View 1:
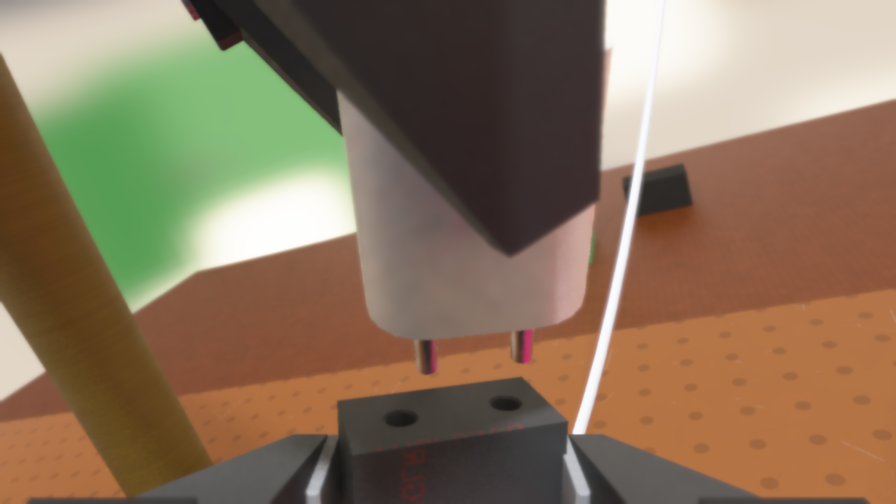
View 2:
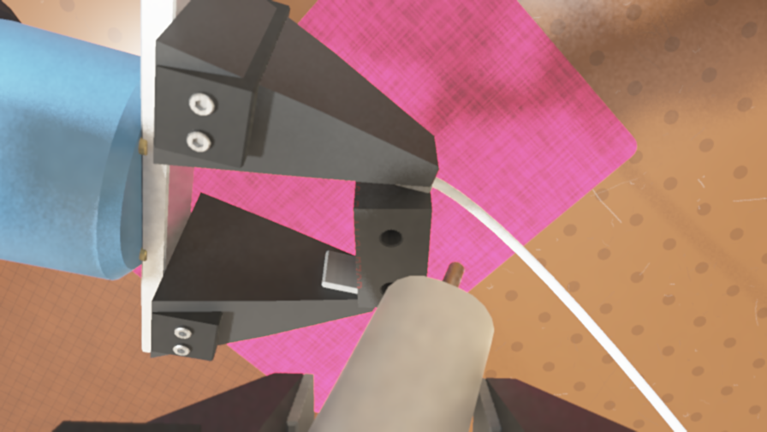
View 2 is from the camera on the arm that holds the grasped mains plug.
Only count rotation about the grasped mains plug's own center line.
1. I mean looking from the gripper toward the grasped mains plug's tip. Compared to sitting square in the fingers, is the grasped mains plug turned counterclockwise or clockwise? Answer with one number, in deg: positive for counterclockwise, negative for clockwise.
-12
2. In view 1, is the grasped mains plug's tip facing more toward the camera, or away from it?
Away
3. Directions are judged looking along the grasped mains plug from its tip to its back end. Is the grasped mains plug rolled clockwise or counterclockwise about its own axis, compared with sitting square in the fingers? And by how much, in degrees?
Counterclockwise, 12°
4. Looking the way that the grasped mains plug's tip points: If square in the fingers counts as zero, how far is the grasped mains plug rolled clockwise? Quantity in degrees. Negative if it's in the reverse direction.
+12
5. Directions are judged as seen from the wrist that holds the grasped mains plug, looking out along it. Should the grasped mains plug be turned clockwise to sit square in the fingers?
No
